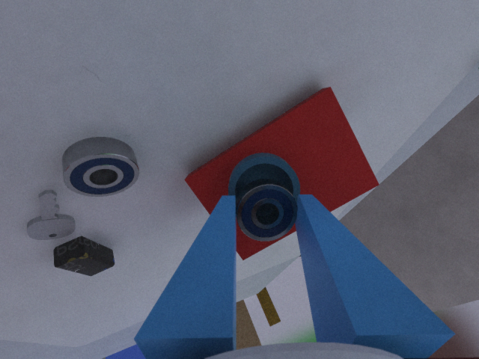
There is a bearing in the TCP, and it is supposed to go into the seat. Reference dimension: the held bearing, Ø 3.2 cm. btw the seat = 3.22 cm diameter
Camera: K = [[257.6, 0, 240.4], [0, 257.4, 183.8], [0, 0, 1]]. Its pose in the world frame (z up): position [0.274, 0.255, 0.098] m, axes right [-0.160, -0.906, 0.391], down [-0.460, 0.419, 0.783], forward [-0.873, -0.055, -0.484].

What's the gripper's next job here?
Tilt the bearing's rear end 5 degrees to the left and 2 degrees toward the viewer, pivoting on its leading end. Shift the bearing 2 mm to the right and 7 mm toward the viewer. Then slide it straight in.
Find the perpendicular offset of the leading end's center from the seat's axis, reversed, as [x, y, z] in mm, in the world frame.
[5.3, -3.1, -4.6]
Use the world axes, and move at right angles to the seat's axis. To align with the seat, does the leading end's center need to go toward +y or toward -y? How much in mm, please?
-y, 3 mm
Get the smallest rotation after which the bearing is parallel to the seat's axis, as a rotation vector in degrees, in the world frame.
[-4, 3, 3]
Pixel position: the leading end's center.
(263, 206)
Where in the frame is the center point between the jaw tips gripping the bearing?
(265, 207)
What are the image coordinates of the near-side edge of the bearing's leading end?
(256, 179)
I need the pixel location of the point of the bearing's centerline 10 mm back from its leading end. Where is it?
(267, 213)
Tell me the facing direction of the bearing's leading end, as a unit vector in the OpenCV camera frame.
[-0.10, -0.30, 0.95]
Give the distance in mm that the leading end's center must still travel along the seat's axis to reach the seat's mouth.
2 mm
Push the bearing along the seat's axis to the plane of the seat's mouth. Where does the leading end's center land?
(263, 205)
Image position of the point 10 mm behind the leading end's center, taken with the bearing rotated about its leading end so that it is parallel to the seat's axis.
(265, 213)
